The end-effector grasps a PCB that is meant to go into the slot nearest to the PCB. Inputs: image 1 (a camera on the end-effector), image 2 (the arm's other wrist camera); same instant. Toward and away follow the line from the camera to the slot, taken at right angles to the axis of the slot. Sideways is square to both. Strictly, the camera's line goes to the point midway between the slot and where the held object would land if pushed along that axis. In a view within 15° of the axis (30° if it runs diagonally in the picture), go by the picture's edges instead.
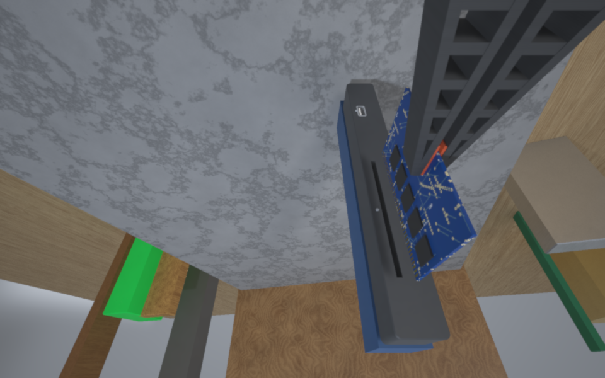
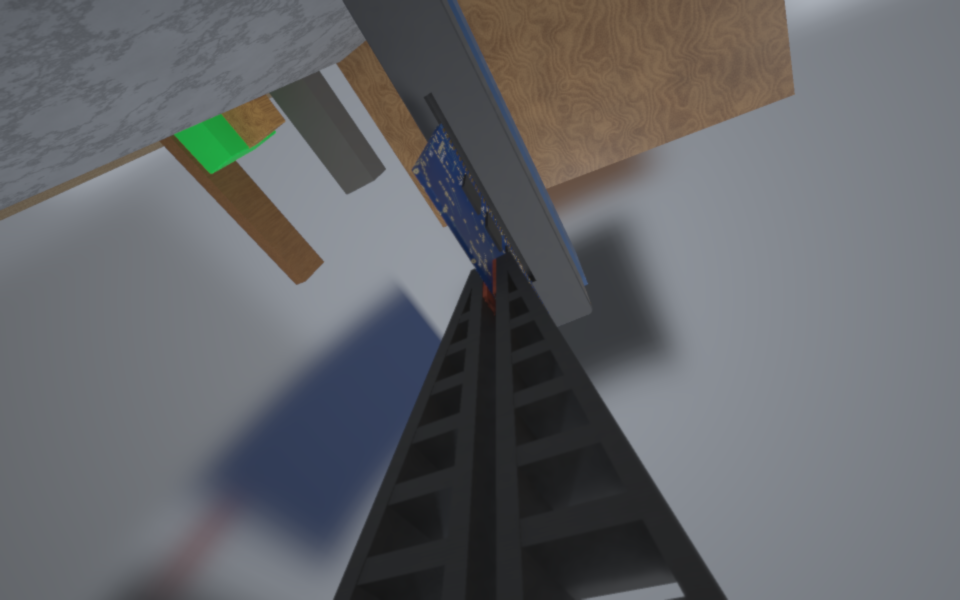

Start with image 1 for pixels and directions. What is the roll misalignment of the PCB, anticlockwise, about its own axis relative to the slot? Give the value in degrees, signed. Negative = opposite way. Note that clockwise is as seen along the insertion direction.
0

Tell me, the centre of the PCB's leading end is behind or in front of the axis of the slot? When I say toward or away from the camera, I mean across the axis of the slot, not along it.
In front

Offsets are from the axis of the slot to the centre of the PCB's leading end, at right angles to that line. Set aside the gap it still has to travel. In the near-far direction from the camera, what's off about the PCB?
It's too near the camera.

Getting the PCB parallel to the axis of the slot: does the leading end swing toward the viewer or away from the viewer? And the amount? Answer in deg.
0 degrees
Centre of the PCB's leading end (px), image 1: [397, 205]
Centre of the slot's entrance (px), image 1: [384, 209]
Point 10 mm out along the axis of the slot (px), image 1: [388, 201]
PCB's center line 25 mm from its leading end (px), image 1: [412, 178]
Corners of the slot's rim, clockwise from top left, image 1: [370, 161], [375, 161], [402, 276], [396, 276]
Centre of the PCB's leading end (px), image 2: [500, 232]
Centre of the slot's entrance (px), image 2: [487, 200]
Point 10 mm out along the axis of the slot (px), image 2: [487, 210]
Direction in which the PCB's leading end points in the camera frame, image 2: [0.02, -0.56, 0.83]
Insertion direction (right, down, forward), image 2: [0.02, -0.56, 0.83]
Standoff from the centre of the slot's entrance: 17 mm
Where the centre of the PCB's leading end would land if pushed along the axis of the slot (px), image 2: [499, 214]
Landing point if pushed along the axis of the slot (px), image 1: [389, 220]
